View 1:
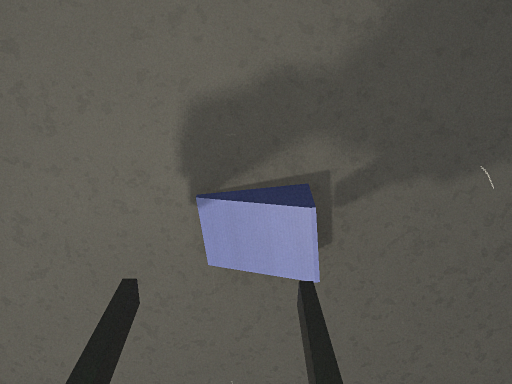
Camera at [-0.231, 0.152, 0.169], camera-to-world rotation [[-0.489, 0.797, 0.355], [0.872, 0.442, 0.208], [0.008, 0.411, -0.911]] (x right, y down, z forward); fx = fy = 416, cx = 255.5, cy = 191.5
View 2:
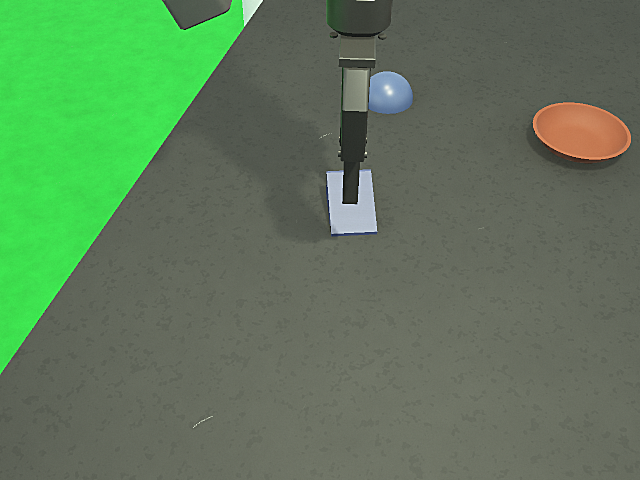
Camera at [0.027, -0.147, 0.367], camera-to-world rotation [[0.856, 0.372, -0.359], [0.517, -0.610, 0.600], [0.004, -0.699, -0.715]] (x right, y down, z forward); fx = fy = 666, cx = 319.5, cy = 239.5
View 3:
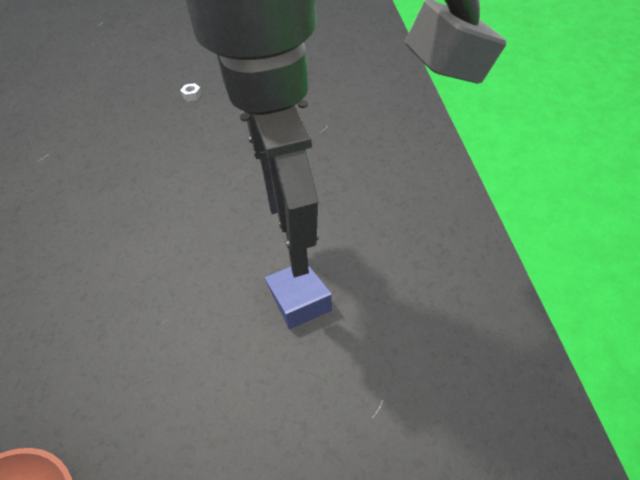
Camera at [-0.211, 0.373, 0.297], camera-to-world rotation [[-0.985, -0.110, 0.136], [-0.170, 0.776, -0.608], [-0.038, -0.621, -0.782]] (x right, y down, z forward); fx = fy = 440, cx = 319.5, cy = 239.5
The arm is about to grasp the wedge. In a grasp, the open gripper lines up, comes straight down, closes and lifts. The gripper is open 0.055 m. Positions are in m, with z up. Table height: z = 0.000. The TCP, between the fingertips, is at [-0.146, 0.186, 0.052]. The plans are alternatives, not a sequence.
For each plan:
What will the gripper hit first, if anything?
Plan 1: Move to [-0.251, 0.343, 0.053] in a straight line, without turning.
Nothing
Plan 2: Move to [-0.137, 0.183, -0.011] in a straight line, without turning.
The wedge
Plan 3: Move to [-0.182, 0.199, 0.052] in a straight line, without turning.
Nothing
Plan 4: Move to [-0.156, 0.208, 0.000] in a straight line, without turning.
The wedge
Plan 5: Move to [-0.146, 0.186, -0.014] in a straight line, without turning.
The wedge
